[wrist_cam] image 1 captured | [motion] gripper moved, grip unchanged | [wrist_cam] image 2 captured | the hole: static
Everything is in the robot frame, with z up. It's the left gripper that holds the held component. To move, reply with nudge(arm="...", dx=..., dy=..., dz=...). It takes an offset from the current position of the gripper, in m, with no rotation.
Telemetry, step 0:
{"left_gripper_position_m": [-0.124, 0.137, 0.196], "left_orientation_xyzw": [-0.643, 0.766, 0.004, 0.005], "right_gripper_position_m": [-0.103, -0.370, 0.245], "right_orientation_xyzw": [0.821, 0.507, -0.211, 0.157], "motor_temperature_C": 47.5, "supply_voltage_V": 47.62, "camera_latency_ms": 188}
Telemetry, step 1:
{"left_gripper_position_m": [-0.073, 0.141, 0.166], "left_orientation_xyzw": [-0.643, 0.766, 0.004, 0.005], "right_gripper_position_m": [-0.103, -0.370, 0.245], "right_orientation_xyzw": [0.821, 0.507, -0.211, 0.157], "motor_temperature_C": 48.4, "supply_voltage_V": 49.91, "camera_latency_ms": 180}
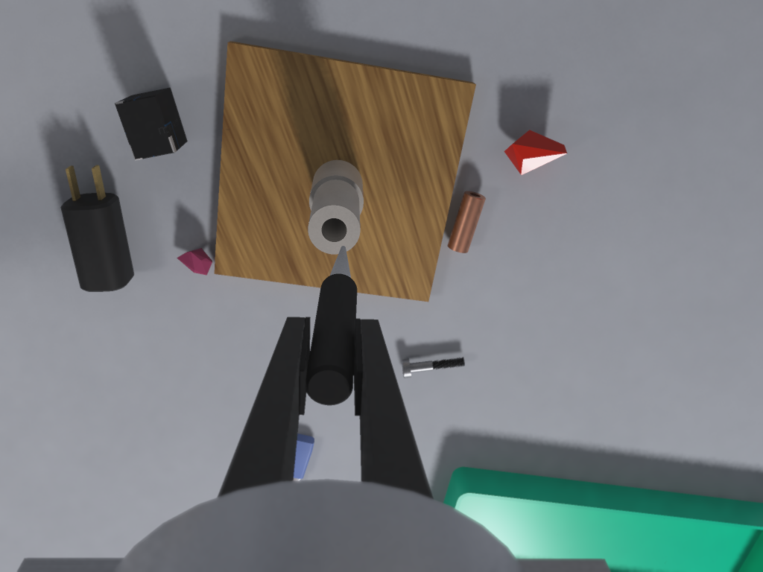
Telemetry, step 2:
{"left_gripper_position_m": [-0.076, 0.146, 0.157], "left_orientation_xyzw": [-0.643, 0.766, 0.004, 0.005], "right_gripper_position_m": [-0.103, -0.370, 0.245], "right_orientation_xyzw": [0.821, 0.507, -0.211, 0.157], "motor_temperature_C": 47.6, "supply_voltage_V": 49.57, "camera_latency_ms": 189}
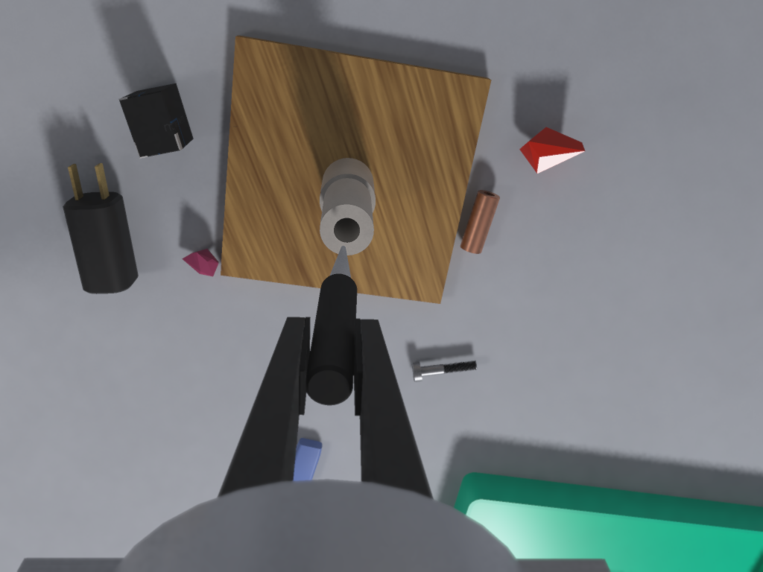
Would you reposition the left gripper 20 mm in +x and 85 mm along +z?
nudge(arm="left", dx=0.020, dy=0.000, dz=0.085)
